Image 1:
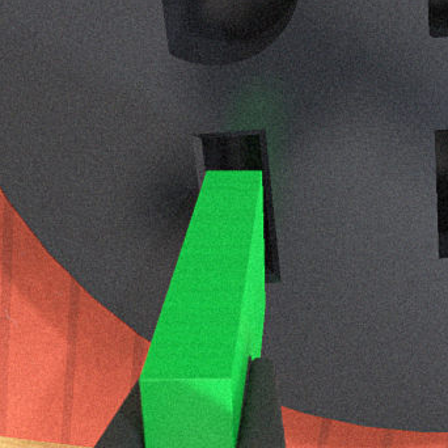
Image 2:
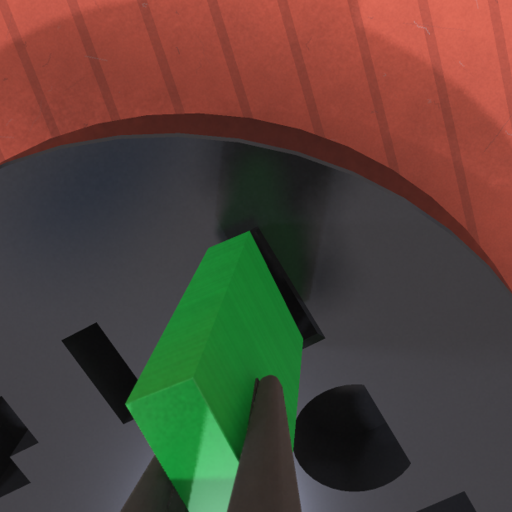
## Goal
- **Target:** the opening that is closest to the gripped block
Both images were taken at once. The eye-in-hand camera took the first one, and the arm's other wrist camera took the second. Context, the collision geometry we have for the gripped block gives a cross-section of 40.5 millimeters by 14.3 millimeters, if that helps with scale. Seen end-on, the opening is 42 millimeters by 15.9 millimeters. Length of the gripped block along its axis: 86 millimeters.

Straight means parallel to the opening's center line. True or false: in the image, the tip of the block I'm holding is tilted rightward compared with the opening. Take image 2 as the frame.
True
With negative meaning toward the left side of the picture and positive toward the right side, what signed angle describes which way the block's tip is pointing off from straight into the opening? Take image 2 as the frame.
+2°
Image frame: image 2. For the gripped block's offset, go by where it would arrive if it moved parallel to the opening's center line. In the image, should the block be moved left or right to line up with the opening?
Right
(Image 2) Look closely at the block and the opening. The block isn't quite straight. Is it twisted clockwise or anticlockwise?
clockwise
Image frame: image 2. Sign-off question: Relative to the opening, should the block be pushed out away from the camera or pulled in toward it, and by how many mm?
Out away from the camera, 4.1 mm
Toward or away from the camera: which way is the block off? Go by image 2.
Toward the camera
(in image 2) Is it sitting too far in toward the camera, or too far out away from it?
Too far in toward the camera
